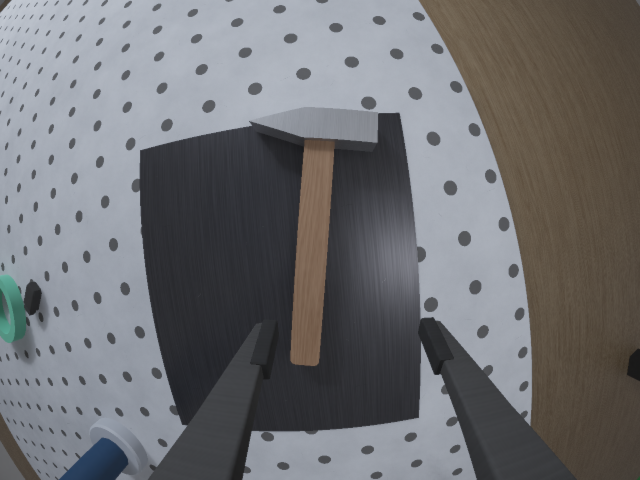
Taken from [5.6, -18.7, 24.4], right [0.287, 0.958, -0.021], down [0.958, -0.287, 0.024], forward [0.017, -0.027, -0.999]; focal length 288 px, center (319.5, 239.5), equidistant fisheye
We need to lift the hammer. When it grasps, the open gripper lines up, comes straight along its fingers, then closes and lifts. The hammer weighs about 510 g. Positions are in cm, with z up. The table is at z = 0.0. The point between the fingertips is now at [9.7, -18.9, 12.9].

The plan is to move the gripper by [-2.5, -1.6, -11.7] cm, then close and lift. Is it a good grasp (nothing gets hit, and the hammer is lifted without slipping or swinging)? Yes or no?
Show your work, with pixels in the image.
Open fingertips: [273, 258] and [347, 258]
Their height above the table: 1.2 cm
Way in: clear.
The fingers overlap it by 1.0 cm from their tips.
Width at the pads: 2.4 cm
Once gripped, the pads press on it about 5° from head-on.
Weight: about 510 g
Center of mass: [324, 141]
That's more twist than the pads can resist.
Answer: No
